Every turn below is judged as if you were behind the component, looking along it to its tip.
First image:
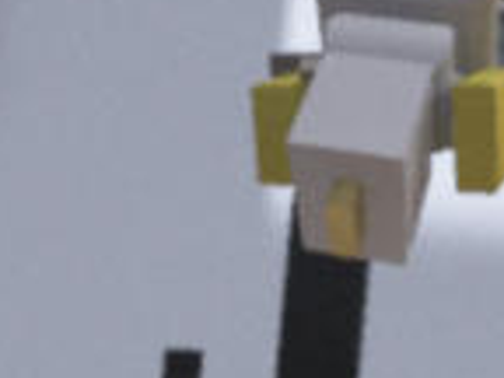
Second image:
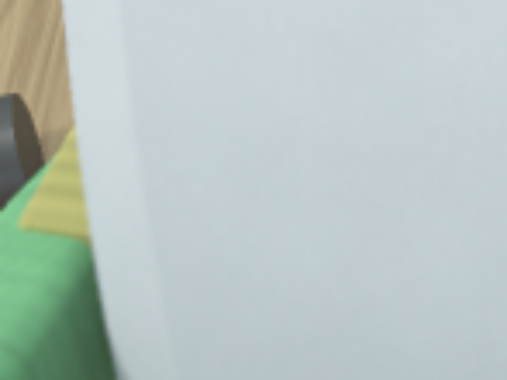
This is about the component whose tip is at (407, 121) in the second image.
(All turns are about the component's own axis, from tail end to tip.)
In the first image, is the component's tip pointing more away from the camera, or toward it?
toward
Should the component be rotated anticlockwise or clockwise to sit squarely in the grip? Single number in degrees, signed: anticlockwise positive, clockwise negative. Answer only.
-10
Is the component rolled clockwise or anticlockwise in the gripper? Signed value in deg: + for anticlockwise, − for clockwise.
10
